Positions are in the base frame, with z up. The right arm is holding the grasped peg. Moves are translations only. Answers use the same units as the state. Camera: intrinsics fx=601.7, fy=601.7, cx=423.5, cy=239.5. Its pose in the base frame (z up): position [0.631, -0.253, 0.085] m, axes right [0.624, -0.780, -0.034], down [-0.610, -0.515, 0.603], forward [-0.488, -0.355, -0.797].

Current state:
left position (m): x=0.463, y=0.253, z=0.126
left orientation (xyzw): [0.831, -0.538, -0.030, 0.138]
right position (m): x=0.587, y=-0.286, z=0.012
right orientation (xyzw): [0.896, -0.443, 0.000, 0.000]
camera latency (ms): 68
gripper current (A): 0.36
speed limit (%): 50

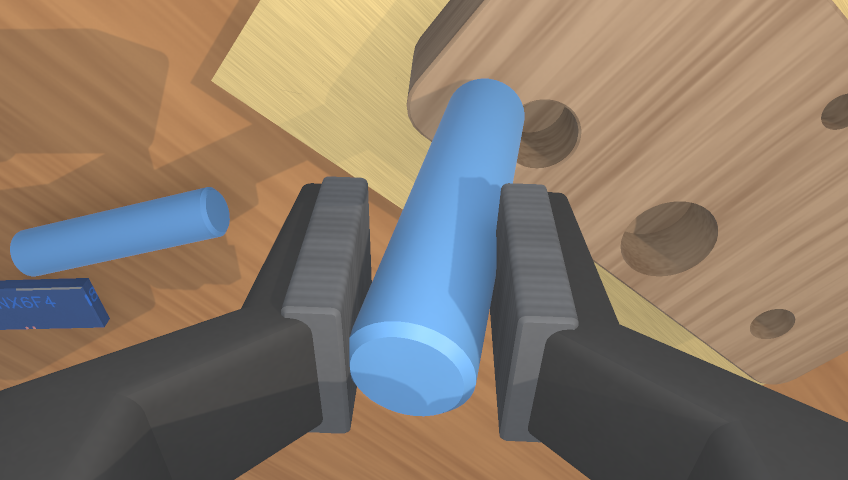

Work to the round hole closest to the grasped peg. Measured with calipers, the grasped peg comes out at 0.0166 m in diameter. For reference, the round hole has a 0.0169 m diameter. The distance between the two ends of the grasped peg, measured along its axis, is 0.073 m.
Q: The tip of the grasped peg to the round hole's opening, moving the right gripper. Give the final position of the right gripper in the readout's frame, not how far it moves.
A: x=0.590, y=-0.300, z=0.009

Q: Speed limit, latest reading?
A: 50%
